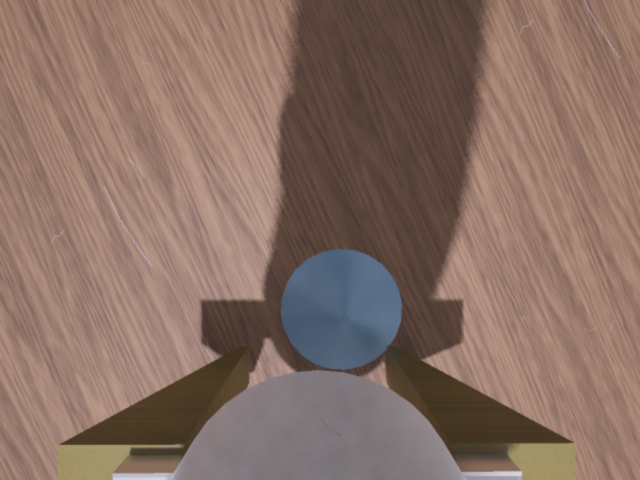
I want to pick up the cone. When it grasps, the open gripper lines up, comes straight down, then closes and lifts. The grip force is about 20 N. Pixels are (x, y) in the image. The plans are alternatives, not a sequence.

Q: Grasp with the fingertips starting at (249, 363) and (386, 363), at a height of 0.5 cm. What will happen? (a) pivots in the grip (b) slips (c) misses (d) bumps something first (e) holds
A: b

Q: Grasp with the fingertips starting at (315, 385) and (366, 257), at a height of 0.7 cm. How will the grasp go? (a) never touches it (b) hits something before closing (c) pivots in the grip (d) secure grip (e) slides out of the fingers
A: e

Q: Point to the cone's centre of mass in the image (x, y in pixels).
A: (342, 312)
